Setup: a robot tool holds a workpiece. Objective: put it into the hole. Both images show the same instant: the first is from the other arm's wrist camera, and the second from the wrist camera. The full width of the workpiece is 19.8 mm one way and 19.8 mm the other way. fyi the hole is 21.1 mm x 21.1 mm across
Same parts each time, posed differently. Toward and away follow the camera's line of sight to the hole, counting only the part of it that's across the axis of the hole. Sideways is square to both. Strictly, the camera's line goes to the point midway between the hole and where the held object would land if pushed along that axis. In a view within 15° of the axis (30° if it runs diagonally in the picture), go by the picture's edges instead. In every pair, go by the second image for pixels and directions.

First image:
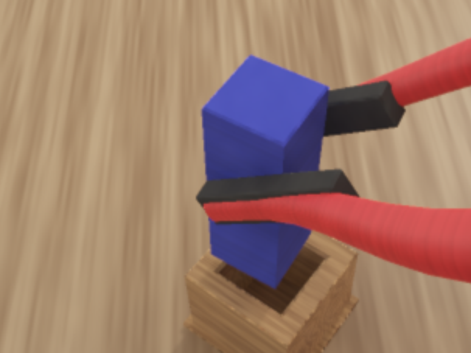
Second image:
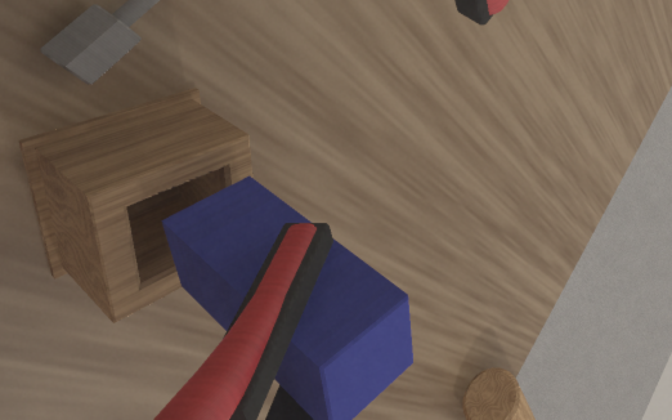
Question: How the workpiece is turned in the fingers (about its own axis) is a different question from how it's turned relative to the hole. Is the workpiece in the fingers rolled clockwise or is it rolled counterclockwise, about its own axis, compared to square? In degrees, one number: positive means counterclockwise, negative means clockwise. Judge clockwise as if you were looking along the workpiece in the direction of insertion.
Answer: -5

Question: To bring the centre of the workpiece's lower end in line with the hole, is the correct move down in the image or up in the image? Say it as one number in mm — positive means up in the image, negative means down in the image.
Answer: -3

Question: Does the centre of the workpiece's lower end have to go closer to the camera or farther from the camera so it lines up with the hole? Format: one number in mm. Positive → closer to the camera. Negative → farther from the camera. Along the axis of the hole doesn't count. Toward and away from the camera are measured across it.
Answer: 2

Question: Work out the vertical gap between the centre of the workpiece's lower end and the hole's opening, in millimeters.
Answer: 6

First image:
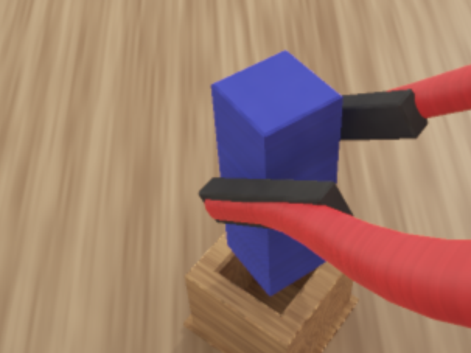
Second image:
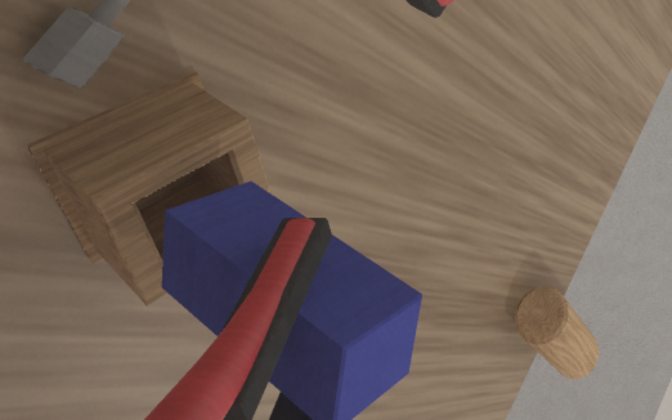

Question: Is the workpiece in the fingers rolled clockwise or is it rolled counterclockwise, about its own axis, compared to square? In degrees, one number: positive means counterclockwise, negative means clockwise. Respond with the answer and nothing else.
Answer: -18

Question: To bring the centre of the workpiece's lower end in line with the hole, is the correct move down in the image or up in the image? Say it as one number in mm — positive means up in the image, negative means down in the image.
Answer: 2

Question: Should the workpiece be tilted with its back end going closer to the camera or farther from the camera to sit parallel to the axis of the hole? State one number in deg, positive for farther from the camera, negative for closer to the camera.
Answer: -4

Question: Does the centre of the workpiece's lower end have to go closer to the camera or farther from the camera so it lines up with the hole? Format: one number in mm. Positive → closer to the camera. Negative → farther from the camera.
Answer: -1

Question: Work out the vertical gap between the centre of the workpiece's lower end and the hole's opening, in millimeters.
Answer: 8
